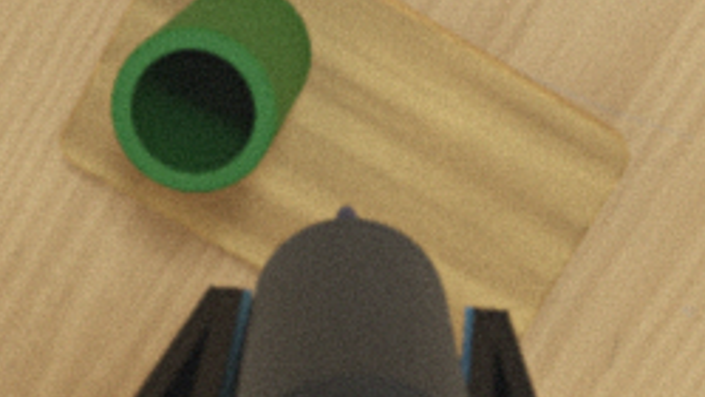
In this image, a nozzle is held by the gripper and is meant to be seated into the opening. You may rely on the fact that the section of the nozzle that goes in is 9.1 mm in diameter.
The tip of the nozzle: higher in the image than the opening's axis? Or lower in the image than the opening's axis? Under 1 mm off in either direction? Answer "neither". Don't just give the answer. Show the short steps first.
Leading end at (346, 214), opening at (193, 111)
Gap along the axis ≈ 5.8 mm
Pushed straight in, it lands at (350, 202)
Its miss has a component of 91.0 px toward the bottom of the picture
Scale that way ≈ 9.78 px/mm
Offset = 91.0 / 9.78 = 9.3 mm
Answer: lower
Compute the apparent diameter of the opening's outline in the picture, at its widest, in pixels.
128 px
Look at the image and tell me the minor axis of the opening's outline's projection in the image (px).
122 px
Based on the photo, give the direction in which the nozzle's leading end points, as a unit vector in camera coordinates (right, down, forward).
[-0.07, -0.30, 0.95]
